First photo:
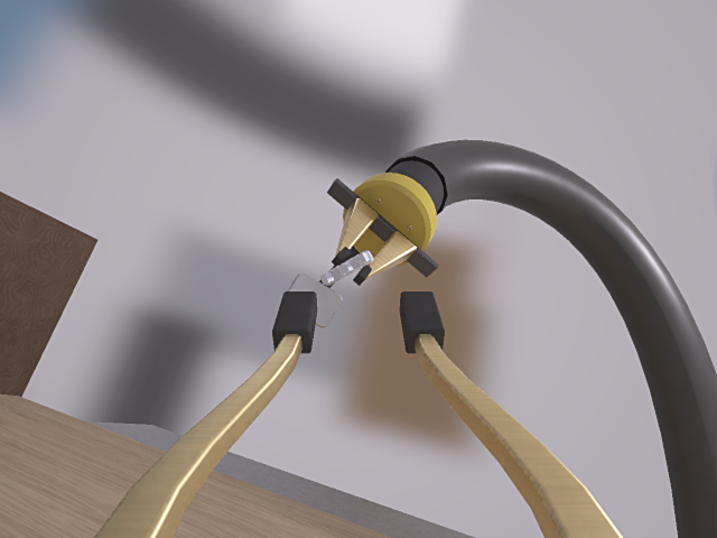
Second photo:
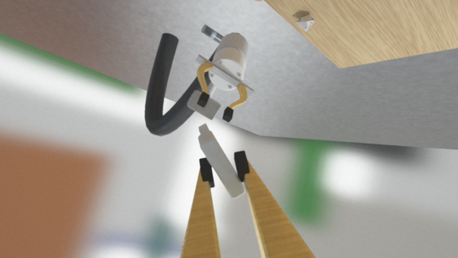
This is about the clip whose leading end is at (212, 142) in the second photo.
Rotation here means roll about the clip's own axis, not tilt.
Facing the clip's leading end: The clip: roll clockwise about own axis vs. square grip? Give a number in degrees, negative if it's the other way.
21
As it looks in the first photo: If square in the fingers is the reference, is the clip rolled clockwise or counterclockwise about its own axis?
Clockwise
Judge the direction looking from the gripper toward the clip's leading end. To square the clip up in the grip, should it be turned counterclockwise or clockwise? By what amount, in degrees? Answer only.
Clockwise, 21 degrees
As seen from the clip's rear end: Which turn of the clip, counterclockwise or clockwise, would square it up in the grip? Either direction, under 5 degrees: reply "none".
Clockwise
